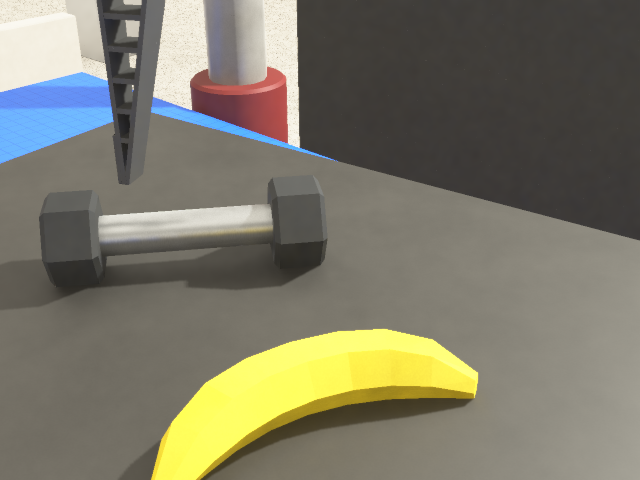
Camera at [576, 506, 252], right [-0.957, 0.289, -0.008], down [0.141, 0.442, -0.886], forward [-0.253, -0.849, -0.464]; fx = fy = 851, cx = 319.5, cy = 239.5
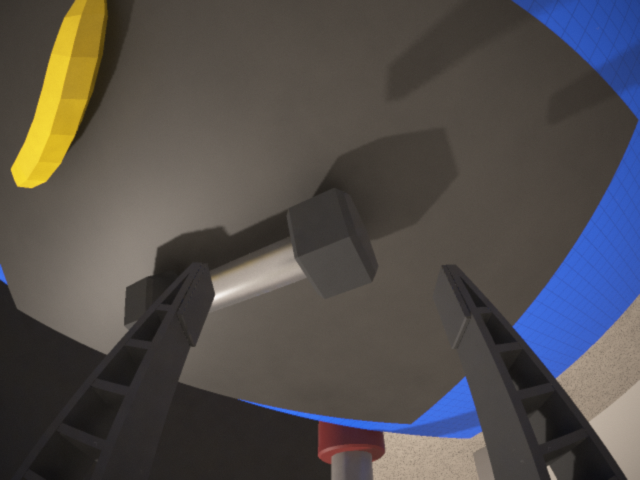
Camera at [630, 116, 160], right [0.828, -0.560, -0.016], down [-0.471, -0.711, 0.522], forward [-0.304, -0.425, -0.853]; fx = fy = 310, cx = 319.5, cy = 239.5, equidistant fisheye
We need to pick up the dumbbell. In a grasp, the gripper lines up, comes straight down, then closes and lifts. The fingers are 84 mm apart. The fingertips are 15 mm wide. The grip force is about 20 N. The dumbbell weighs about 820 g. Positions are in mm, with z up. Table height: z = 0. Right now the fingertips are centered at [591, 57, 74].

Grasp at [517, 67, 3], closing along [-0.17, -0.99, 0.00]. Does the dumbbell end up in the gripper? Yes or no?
Yes
